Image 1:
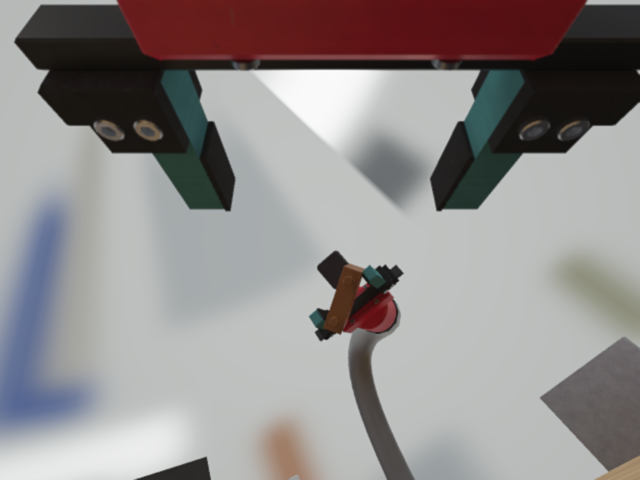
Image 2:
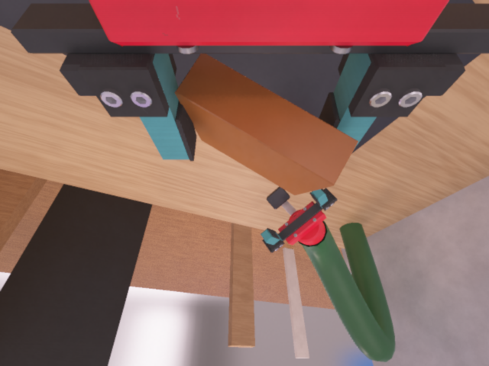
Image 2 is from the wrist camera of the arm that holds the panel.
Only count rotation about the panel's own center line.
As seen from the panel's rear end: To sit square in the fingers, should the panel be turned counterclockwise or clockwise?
Counterclockwise
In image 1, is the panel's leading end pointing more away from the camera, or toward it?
Toward
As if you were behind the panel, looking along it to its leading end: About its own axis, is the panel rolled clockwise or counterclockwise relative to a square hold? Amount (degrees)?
Clockwise, 30.9 degrees
